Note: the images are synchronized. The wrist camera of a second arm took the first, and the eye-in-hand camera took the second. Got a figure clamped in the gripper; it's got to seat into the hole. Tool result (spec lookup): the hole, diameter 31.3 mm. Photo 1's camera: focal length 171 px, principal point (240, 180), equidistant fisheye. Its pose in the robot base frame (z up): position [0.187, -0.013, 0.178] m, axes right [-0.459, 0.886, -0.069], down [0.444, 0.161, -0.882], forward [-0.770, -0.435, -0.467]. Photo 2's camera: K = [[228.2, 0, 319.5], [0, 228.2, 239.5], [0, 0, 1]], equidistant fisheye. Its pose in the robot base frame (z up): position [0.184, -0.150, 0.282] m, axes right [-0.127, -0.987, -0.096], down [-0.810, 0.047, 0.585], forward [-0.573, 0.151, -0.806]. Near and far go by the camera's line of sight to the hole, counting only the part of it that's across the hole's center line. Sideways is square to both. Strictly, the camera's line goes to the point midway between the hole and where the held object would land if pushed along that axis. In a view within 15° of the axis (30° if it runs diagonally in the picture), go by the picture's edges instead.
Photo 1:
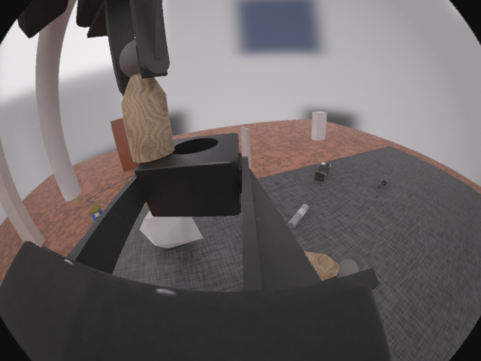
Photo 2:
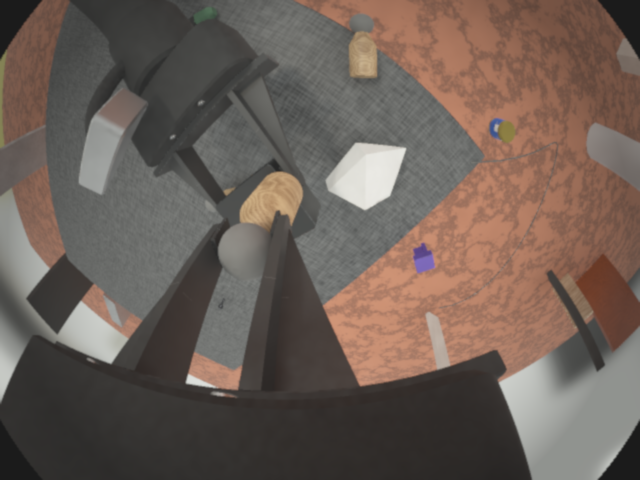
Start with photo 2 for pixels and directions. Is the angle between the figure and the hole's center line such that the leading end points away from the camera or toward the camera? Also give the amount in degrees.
toward, 2°

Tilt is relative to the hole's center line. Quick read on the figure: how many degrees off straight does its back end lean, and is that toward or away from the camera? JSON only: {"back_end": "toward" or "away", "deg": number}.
{"back_end": "away", "deg": 2}

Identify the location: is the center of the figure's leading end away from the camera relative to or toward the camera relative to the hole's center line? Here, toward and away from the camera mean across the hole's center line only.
toward

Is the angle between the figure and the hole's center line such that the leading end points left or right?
left

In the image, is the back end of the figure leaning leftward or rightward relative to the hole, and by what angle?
Rightward, 2°
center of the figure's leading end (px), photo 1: (153, 154)
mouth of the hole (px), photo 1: (194, 145)
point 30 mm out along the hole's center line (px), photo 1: (187, 98)
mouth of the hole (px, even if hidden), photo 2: (265, 221)
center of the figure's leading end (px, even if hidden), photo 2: (281, 192)
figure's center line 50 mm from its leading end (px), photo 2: (255, 237)
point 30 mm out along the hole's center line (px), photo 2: (250, 245)
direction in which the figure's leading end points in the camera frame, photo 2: [0.11, -0.59, 0.80]
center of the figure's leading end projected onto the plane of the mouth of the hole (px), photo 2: (281, 191)
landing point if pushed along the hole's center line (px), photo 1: (153, 155)
